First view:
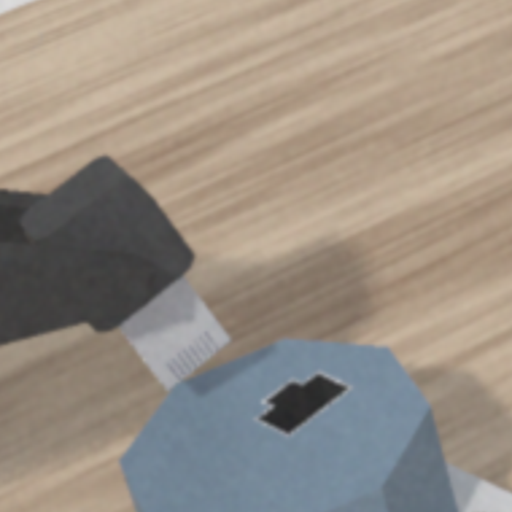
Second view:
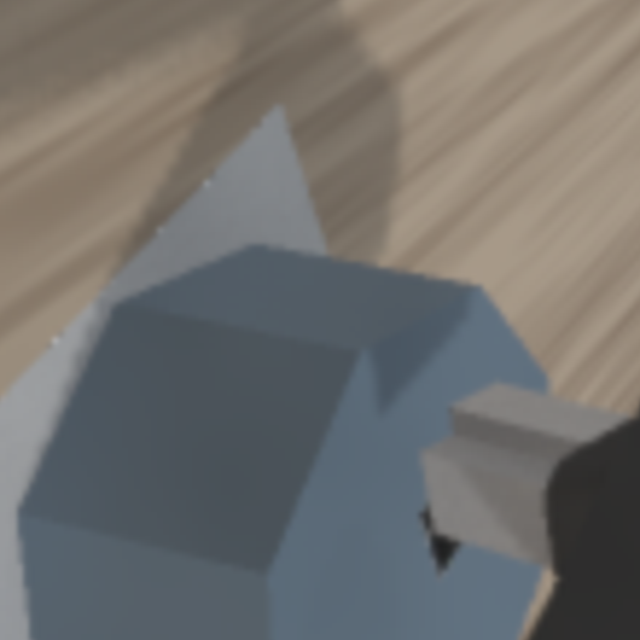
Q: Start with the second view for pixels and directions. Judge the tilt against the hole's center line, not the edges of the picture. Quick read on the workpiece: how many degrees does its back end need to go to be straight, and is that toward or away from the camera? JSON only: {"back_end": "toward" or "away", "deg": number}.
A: {"back_end": "away", "deg": 17}
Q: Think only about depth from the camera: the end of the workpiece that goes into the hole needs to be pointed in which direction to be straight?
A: Toward the camera
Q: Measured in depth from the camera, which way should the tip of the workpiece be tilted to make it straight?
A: Toward the camera
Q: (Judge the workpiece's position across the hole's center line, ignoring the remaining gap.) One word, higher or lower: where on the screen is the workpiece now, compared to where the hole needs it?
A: higher
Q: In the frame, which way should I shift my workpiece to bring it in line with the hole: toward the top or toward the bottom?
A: bottom
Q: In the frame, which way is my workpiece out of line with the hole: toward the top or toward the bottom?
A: top
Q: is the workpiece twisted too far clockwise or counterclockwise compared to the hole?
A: clockwise
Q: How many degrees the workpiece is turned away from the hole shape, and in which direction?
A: 17° clockwise
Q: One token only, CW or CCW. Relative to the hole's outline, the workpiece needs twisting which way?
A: CCW
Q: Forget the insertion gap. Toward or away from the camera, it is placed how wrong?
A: Too much toward the camera
